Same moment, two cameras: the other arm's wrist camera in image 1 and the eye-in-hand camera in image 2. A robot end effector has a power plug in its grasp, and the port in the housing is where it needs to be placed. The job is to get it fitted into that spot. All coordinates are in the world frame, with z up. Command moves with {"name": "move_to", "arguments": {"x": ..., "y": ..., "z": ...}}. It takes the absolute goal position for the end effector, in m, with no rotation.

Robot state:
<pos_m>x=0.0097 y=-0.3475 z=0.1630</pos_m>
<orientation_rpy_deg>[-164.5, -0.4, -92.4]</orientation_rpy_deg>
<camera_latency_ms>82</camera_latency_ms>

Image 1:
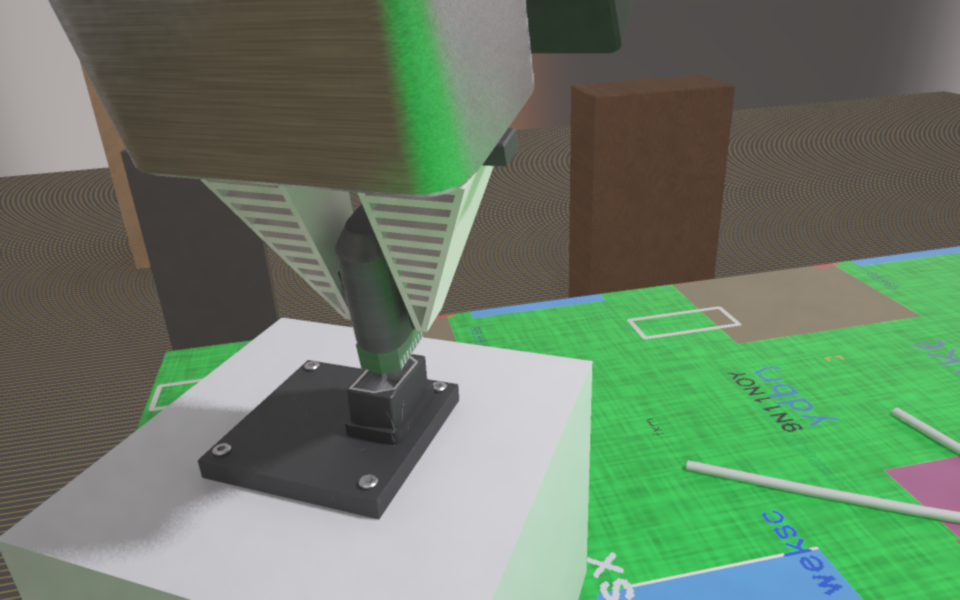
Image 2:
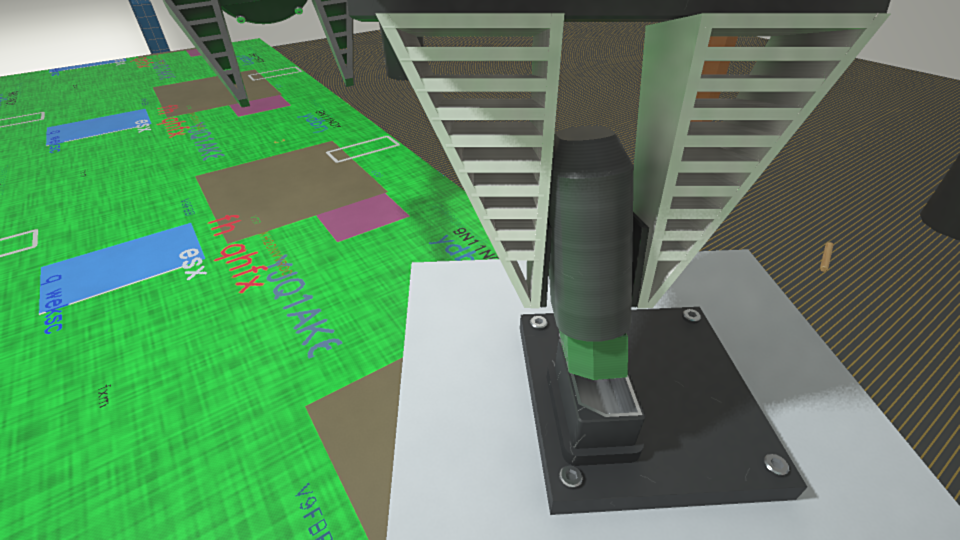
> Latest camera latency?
82 ms
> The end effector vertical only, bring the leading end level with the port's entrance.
{"name": "move_to", "arguments": {"x": 0.0097, "y": -0.3475, "z": 0.1535}}
